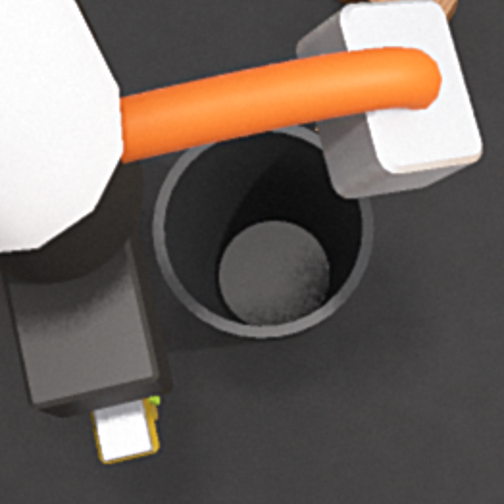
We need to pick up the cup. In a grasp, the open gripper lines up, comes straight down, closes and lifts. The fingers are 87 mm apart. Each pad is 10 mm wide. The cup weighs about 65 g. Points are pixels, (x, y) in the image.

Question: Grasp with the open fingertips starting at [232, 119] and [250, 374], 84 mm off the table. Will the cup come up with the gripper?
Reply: Yes.
